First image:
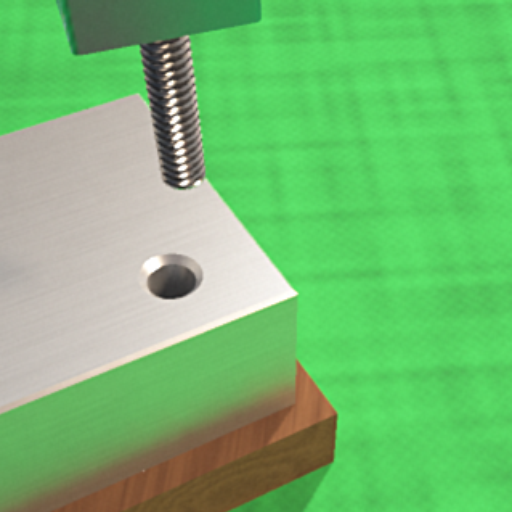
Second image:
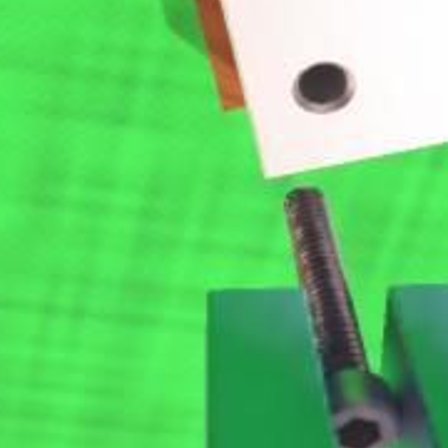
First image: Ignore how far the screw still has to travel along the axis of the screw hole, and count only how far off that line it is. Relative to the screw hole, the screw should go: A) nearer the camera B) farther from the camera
B

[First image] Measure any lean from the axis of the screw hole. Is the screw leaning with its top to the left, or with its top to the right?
Top to the left

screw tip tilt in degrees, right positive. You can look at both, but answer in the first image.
2.3

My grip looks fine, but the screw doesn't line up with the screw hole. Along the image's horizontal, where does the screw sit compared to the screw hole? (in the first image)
To the right of it.

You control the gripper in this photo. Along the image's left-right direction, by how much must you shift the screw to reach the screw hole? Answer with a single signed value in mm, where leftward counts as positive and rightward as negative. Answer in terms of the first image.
+2.7 mm

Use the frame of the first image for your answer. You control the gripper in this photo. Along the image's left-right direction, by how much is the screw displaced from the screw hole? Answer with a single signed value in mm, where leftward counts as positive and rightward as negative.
-2.7 mm
